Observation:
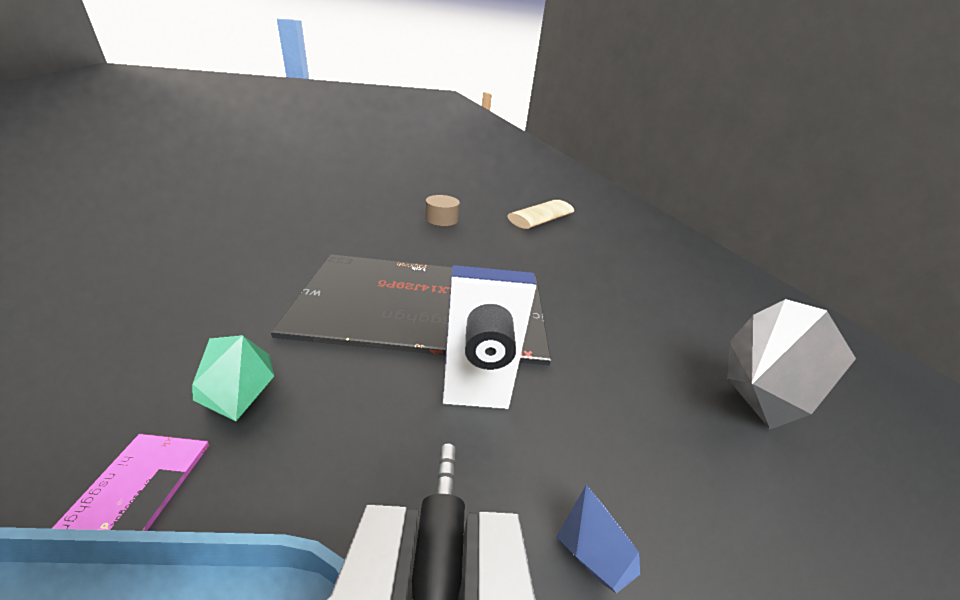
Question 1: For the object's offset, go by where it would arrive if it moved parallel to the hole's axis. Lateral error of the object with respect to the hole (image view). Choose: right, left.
Left
